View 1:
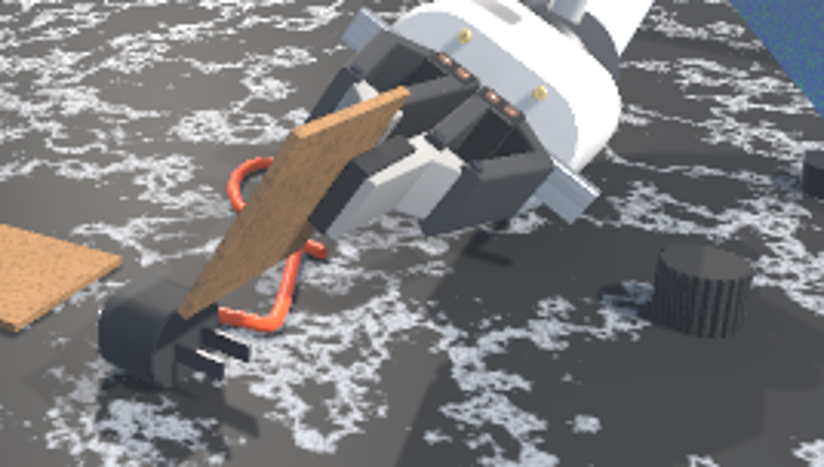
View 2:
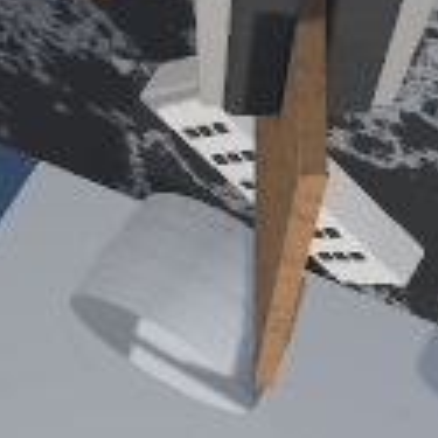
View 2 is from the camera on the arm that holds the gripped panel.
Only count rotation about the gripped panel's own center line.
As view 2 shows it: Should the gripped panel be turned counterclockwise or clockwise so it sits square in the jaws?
counterclockwise

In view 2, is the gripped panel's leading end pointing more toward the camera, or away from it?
away

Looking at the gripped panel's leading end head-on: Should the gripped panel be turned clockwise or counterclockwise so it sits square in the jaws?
clockwise
